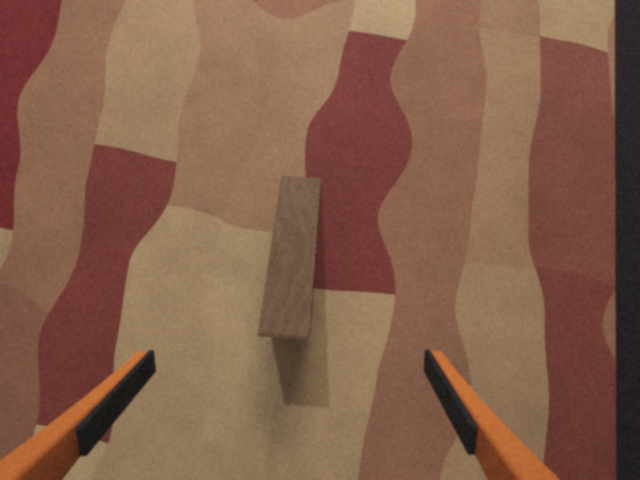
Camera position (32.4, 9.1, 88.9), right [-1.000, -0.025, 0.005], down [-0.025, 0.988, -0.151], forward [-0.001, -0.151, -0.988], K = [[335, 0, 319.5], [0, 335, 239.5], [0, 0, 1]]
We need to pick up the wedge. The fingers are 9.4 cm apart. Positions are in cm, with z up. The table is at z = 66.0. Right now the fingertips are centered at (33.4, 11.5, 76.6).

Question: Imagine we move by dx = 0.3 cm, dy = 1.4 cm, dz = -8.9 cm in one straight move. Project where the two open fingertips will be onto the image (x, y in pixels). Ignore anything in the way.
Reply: (219, 354) and (374, 354)

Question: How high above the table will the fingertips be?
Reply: 1.7 cm

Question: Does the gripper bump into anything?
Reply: No
